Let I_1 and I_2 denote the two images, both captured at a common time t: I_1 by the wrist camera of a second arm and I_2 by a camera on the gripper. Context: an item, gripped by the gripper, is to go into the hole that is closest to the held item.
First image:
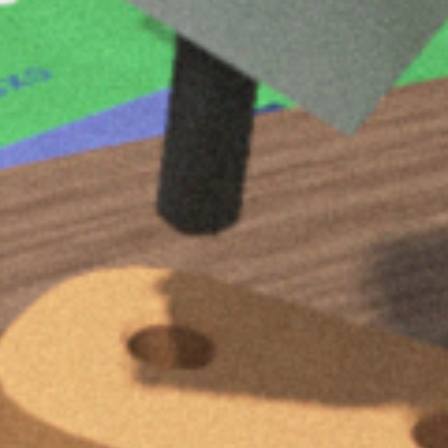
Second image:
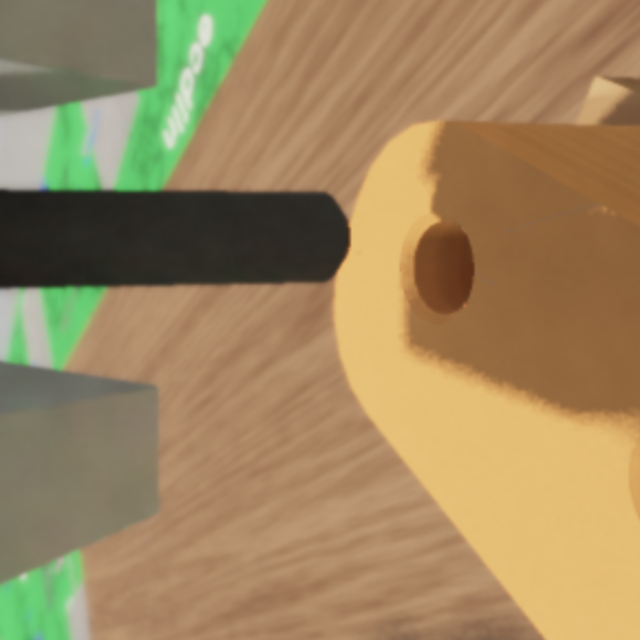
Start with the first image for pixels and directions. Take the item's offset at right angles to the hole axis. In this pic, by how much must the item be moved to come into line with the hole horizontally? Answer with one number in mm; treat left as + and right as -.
+1 mm
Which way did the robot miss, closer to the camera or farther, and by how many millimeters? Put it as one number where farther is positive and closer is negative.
+3 mm
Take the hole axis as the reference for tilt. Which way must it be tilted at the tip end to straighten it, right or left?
right
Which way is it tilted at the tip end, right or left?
left
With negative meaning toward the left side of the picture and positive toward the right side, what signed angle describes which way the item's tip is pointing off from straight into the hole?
-2°
